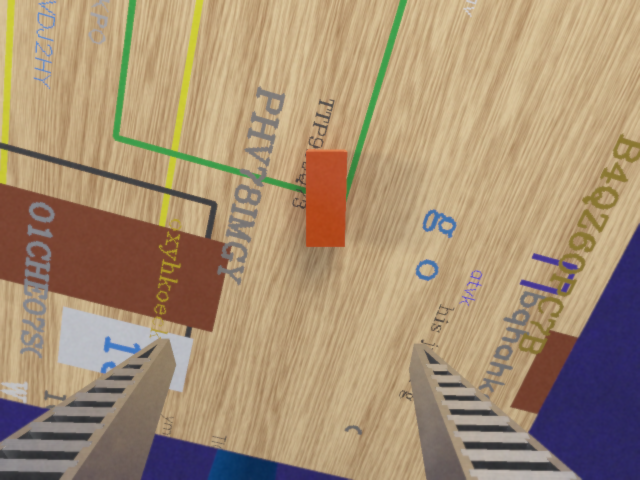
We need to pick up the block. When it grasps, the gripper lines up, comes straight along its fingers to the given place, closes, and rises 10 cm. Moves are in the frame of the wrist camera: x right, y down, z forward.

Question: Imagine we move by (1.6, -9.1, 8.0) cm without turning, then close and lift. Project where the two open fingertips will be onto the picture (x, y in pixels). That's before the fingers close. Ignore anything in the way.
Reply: (257, 149) and (406, 151)

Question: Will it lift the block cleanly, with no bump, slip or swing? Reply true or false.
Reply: true
